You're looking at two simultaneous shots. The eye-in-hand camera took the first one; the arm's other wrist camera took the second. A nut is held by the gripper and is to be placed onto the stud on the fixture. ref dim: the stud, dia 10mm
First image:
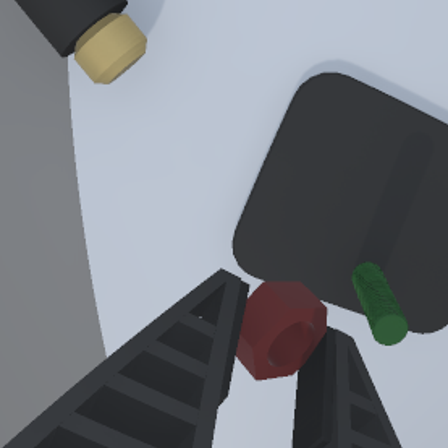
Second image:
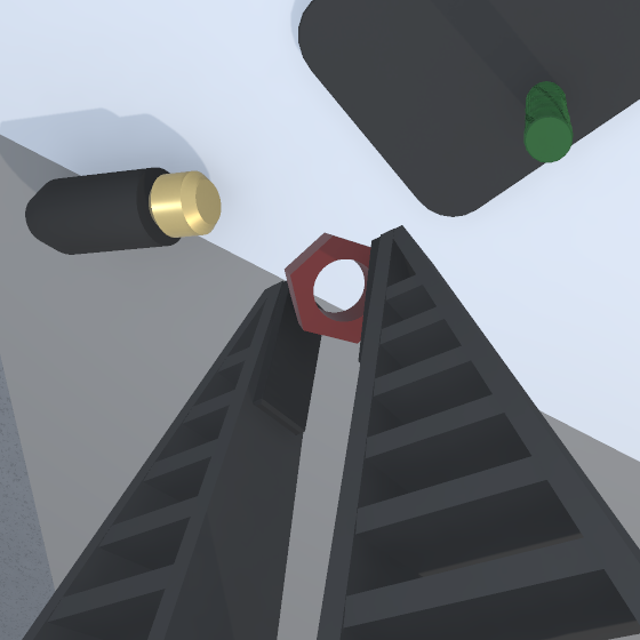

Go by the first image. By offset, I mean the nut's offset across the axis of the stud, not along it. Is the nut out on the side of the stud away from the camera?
No

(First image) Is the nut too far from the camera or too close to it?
Too close to the camera, by 32 mm.

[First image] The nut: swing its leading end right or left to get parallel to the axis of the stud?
Right

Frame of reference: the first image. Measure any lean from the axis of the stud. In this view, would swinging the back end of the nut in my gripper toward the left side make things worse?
No
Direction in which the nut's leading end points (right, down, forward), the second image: [-0.37, -0.14, 0.92]
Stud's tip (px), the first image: (390, 330)

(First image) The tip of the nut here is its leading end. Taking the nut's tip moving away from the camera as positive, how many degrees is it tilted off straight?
-25°

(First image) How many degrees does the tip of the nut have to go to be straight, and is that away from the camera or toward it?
25°, away from the camera
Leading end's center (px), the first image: (265, 316)
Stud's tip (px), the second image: (548, 139)
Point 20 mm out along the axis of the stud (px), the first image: (409, 373)
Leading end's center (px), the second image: (335, 283)
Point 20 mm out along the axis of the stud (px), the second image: (551, 172)
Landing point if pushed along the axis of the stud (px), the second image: (375, 214)
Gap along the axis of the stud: 32 mm
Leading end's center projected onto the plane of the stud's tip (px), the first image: (261, 251)
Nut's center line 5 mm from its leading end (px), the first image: (280, 332)

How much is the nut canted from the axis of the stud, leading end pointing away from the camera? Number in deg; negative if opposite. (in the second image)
+29

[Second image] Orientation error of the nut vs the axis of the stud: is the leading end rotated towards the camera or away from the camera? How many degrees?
29° away
